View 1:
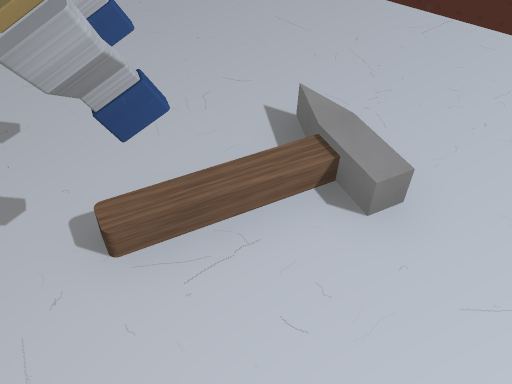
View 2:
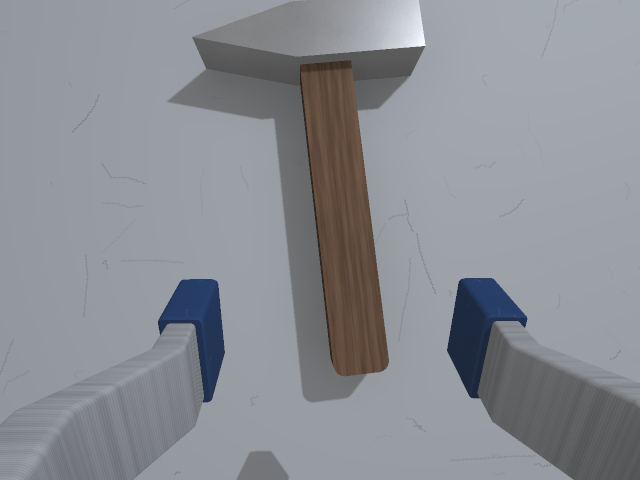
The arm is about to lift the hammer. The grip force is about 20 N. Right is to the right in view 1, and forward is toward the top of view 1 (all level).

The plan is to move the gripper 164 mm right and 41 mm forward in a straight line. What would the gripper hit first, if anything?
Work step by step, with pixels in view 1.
Path of the gripper's tip: [127, 75] to [433, 44]
Height above the table: 98 mm to 98 mm
Nothing is in the way.
Answer: Nothing
